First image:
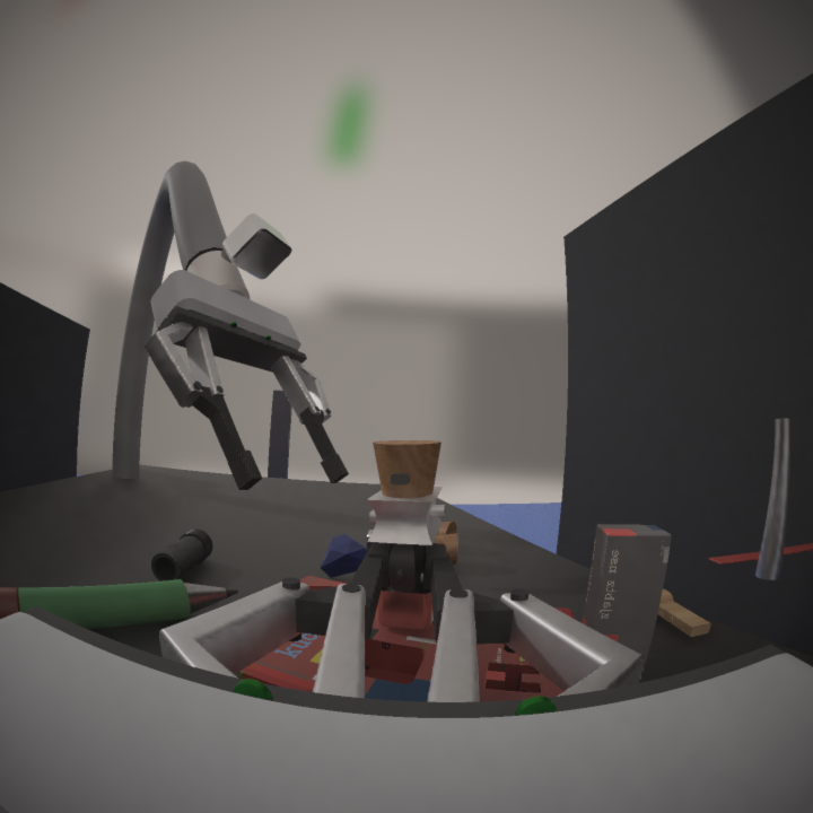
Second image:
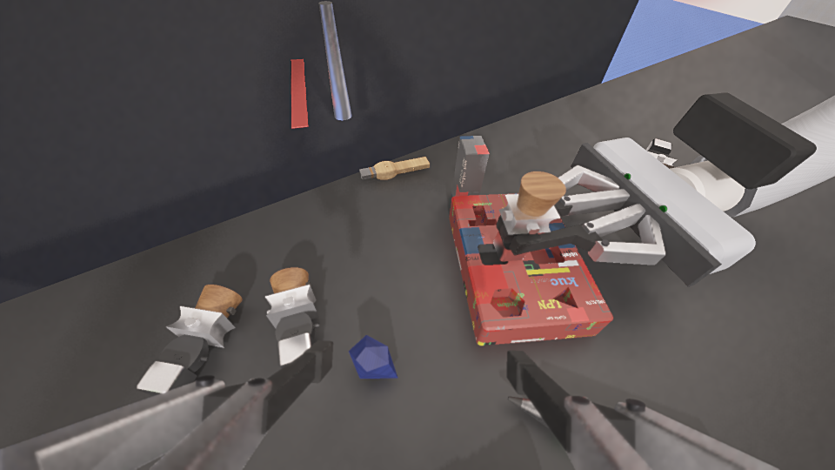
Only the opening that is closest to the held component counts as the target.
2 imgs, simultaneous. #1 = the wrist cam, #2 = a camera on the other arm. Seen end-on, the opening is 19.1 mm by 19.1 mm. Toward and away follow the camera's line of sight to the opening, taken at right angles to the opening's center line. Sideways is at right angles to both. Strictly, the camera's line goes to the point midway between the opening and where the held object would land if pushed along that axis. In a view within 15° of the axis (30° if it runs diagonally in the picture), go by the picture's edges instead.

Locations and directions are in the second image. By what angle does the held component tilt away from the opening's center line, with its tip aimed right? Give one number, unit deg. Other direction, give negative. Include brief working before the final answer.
Tip at [507, 250]
50 mm back along its center line: [534, 201]
If it were straight, that would be at [528, 198]
The difference has a component of 7.1 px right
At about 1.77 px/mm, that's 7.1 / 1.77 = 4.0 mm
Its top leans asin(4.0 / 50) = 5° that way, so its tip points left
So: -5

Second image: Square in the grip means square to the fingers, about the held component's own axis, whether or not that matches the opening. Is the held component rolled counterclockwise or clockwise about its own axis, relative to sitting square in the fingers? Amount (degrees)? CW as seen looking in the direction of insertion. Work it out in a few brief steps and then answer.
Across its tip, its midline runs from [496, 251] to [519, 249]
Square in the fingers, that would run from [497, 253] to [518, 248]
So it's rolled about 10° clockwise
So: Clockwise, 10 degrees

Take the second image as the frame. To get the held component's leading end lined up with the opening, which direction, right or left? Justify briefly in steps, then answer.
Tip at [507, 250], opening at [492, 254]
Gap along the axis ≈ 2.5 mm
Pushed straight in, it lands at [507, 252]
Its miss has a component of 13.0 px right
Scale that way ≈ 1.45 px/mm
Offset = 13.0 / 1.45 = 9.0 mm
So: Left

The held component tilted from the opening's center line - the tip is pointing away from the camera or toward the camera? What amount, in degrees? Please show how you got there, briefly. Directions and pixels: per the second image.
Tip at [507, 250]
50 mm back along its center line: [534, 201]
If it were straight, that would be at [528, 198]
The difference has a component of 1.2 px toward the camera
At about 1.1 px/mm, that's 1.2 / 1.1 = 1.1 mm
Its top leans asin(1.1 / 50) = 1° that way, so its tip points away from the camera
So: Away, 1 degree

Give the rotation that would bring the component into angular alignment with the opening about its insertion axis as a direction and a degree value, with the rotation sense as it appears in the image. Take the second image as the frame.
clockwise 3 deg

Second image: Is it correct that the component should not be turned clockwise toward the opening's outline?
No

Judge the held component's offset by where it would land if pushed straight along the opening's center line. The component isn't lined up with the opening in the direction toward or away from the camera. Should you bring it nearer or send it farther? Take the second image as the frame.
Nearer

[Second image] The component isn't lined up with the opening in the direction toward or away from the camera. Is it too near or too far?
Too far
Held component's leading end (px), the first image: [408, 617]
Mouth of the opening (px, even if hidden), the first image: [413, 611]
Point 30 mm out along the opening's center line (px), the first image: [419, 538]
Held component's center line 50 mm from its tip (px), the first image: [407, 481]
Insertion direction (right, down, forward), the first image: [-0.06, 1.00, -0.07]
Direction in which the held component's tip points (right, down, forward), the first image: [0.01, 1.00, -0.03]
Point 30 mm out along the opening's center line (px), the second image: [502, 225]
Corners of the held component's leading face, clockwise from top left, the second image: [492, 241], [515, 240], [523, 260], [499, 261]
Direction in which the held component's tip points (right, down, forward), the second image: [-0.09, 0.61, 0.79]
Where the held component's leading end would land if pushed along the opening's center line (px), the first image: [407, 623]
